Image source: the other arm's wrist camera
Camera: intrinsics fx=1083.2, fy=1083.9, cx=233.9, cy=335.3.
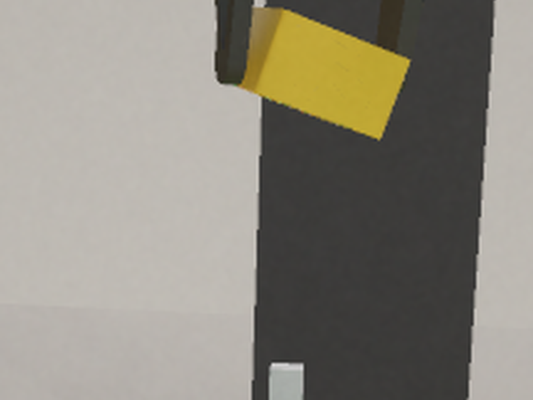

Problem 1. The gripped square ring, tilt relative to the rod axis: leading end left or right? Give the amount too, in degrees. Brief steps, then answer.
Leading end at (297, 109)
10 mm back along its center line: (312, 69)
If it were straight, that would be at (299, 67)
The difference has a component of 13.1 px right
At about 4.18 px/mm, that's 13.1 / 4.18 = 3.1 mm
Its tail end leans asin(3.1 / 10) = 18° that way, so its leading end points left
Final answer: 18° left
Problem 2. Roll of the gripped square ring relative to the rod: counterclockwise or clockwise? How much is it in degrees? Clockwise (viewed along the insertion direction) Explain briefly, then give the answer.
Across its leading end, its midline runs from (235, 86) to (356, 131)
Matched to the rod, that would run from (233, 85) to (361, 133)
So it's rolled about 22° counterclockwise
Final answer: 22° counterclockwise
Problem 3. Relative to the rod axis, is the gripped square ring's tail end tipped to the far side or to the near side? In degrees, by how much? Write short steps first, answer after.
If it were straight, the gripped square ring would be seen about 92° from end-on
It's seen about 90° from end-on
Its tail end leans 92 - 90 = 2° to the near side, so its leading end points to the far side
Final answer: 2° to the near side
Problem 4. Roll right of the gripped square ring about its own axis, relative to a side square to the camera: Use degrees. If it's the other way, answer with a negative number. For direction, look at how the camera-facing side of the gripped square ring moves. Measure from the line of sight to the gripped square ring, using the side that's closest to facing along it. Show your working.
Across its leading end, its midline runs from (235, 86) to (356, 131)
Square to the camera, that would run from (233, 85) to (361, 133)
So it's rolled about 19° right
Final answer: 19
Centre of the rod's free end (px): (287, 366)
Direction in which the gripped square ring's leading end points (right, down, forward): [-0.34, 0.92, 0.21]
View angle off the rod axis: 79°
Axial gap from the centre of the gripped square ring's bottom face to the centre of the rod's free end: 62.9 mm
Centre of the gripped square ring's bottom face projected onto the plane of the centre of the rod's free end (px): (287, 364)
